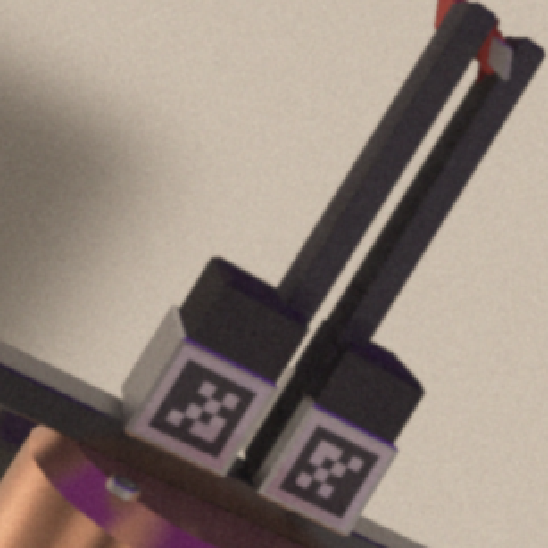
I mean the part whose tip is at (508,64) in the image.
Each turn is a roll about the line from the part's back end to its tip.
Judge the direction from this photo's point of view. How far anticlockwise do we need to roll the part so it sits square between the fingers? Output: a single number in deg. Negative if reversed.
-26
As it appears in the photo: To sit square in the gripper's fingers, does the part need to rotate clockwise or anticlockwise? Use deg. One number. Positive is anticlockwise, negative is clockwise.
-26
